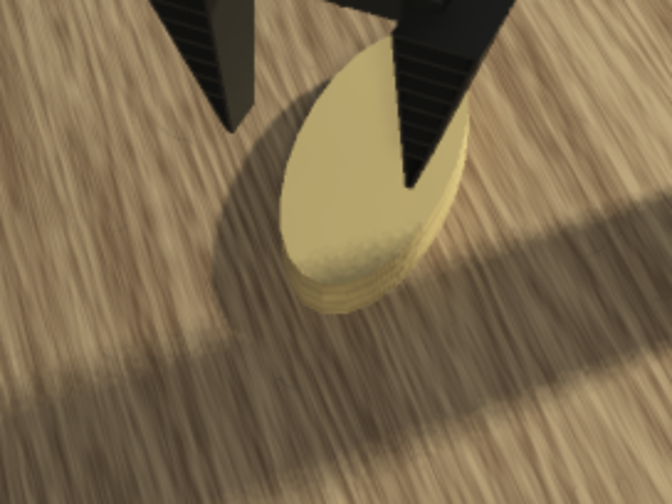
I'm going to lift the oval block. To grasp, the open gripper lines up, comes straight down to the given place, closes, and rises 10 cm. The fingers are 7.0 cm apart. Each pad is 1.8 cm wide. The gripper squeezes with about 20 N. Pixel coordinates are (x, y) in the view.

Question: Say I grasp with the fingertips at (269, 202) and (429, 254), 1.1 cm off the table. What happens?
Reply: It's held firmly, and lifts cleanly.
